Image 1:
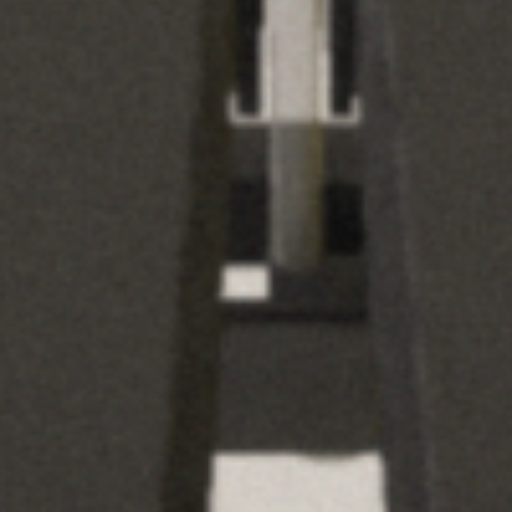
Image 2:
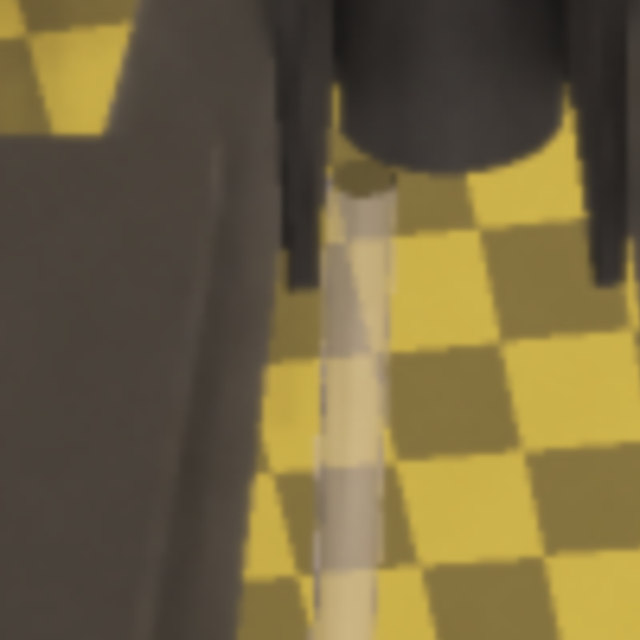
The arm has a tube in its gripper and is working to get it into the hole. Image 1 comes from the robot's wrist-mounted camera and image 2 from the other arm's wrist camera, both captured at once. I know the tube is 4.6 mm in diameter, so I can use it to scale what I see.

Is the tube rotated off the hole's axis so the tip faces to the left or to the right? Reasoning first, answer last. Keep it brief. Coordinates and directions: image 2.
Tip at (362, 178)
30 mm back along its center line: (347, 541)
If it were straight, that would be at (373, 535)
The difference has a component of 25.6 px to the left
At about 14.16 px/mm, that's 25.6 / 14.16 = 1.8 mm
Its back end leans asin(1.8 / 30) = 3° that way, so its tip points to the right
So: right
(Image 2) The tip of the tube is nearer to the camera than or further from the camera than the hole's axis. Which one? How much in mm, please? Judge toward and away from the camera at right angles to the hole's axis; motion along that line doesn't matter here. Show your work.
Image 2: tip at (362, 178), hole at (450, 111)
Image 1: tip at (296, 252), hole at (339, 218)
Let g be the gap along the axis, d the offset away from image 2's camera, and s the offset to the right in image 2
s ≈ -5.9 mm
In image 2 it looks 4.3 mm out along the axis: 0.85 g - 0.53 d - 0.01 s = 4.3
In image 1 it looks -4.3 mm across the axis (right is positive): 1.0 d - 0.02 s = -4.3
Solving: g = 2.2 mm, d = -4.4 mm
So: nearer, 4.4 mm
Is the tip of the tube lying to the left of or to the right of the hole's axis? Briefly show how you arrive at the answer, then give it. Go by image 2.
Tip at (362, 178), hole at (450, 111)
Gap along the axis ≈ 2.2 mm
Pushed straight in, it lands at (361, 149)
Its miss has a component of 89.5 px to the left
Scale that way ≈ 15.2 px/mm
Offset = 89.5 / 15.2 = 5.9 mm
So: left
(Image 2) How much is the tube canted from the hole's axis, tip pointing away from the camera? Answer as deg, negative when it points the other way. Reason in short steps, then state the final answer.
Tip at (362, 178)
30 mm back along its center line: (347, 541)
If it were straight, that would be at (373, 535)
The difference has a component of 5.9 px nearer to the camera
At about 9.74 px/mm, that's 5.9 / 9.74 = 0.6 mm
Its back end leans asin(0.6 / 30) = 1° that way, so its tip points further from the camera
So: 1
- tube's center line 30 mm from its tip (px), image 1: (295, 88)
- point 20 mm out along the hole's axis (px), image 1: (347, 104)
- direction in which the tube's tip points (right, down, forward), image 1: [0.00, 0.66, 0.75]
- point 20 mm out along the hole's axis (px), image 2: (453, 355)
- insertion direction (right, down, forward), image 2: [-0.01, -0.90, -0.44]
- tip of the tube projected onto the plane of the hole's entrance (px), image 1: (295, 264)
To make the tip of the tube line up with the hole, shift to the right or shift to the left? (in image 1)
right
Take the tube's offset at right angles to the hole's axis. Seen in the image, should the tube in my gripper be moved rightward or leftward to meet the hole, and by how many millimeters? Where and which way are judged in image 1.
Rightward, 4.4 mm
